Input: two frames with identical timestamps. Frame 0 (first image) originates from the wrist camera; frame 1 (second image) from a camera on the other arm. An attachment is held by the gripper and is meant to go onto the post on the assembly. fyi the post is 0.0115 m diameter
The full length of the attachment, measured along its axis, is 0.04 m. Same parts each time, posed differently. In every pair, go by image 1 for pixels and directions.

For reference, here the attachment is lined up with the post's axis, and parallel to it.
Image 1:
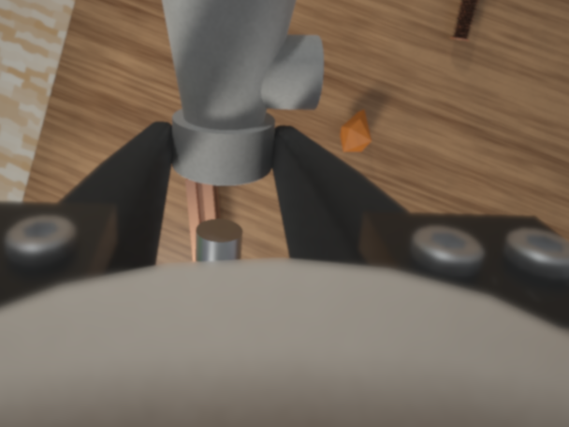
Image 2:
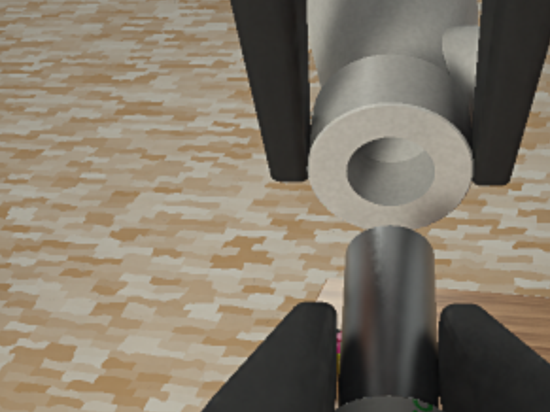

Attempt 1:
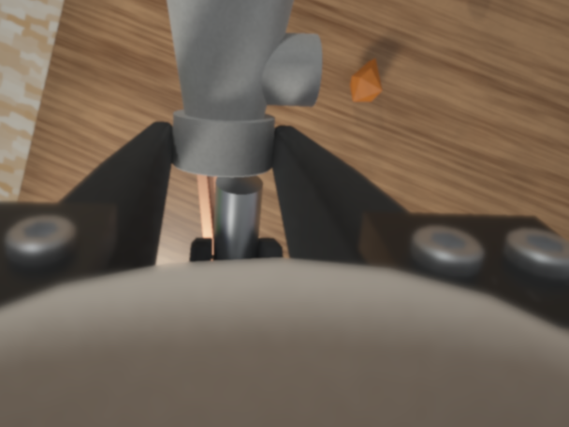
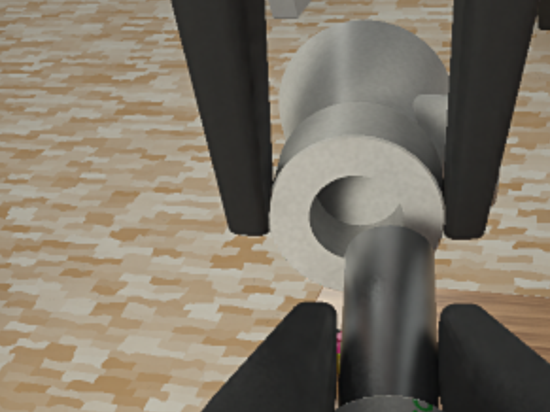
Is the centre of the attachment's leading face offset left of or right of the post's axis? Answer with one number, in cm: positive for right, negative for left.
-0.44
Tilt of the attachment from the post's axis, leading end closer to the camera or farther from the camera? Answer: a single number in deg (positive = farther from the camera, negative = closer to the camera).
-15
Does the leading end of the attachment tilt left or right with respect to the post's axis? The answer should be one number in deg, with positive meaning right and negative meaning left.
0
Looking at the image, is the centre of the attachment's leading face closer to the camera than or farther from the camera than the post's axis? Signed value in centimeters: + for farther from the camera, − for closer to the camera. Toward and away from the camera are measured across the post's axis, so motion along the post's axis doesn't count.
-0.19
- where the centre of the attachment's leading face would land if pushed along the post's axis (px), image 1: (220, 185)
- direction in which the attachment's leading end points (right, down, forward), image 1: [-0.05, 0.99, 0.16]

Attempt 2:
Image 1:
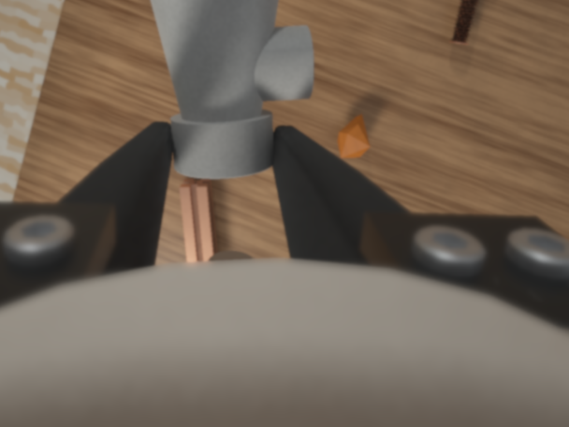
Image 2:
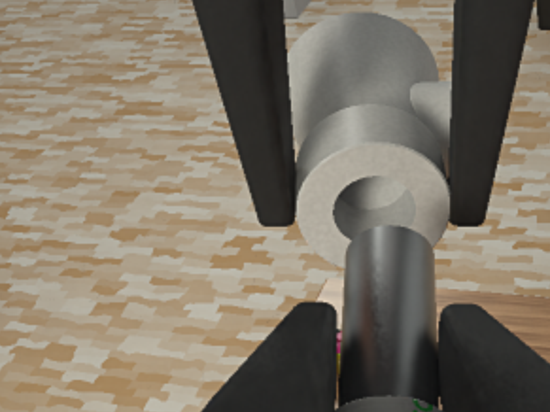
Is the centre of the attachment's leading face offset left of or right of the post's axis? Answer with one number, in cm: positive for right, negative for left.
-0.30
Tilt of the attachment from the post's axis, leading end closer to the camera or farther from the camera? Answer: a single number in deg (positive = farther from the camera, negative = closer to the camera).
-8
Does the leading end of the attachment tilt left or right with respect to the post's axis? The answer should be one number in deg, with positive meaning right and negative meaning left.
5
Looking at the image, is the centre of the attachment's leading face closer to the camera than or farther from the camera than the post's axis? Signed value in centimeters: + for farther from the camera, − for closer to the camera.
0.99
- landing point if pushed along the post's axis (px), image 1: (220, 240)
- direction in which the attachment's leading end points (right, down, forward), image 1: [0.05, 0.98, 0.18]

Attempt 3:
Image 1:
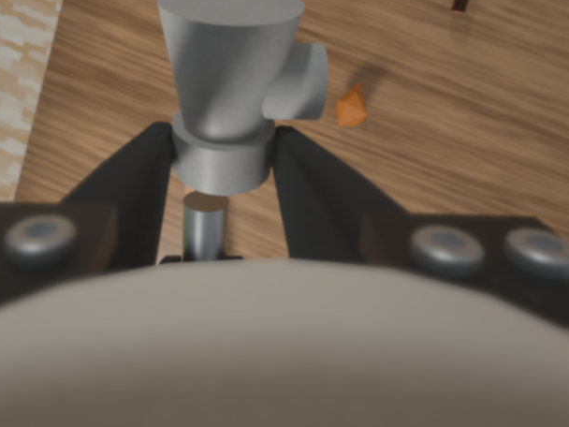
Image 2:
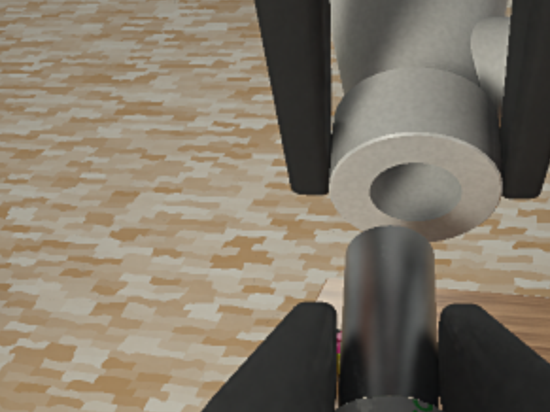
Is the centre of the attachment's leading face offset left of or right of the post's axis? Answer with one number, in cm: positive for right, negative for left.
0.34
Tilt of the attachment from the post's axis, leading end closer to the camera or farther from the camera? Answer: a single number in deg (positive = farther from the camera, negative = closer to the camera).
10
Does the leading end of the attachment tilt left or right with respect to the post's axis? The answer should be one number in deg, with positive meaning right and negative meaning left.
0
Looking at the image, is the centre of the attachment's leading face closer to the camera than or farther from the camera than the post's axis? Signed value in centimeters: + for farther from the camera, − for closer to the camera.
-0.19
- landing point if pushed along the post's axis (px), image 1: (219, 204)
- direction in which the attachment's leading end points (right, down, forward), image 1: [-0.04, 0.86, 0.51]

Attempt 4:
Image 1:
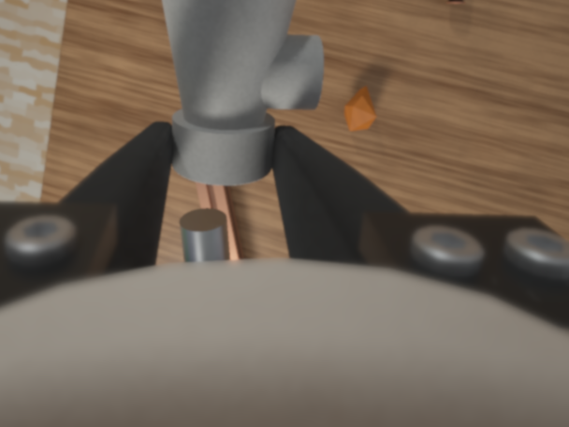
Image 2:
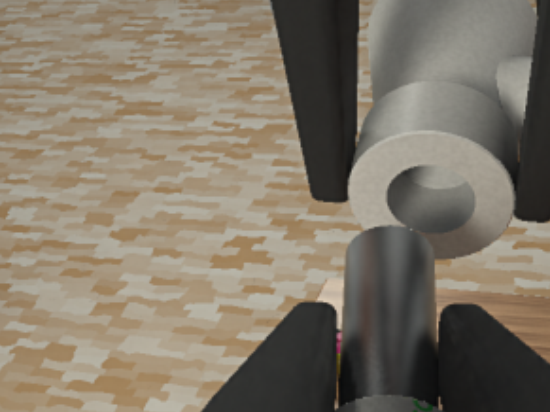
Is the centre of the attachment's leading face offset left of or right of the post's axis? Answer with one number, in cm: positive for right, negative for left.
0.57
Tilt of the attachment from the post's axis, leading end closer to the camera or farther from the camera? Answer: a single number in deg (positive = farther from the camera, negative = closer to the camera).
0
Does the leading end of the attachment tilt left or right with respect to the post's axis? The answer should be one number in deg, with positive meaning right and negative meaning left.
-7
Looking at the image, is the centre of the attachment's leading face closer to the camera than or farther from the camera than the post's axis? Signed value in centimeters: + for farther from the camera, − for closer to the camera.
0.12
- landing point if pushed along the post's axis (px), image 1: (226, 214)
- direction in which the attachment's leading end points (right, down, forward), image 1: [-0.03, 0.95, 0.31]
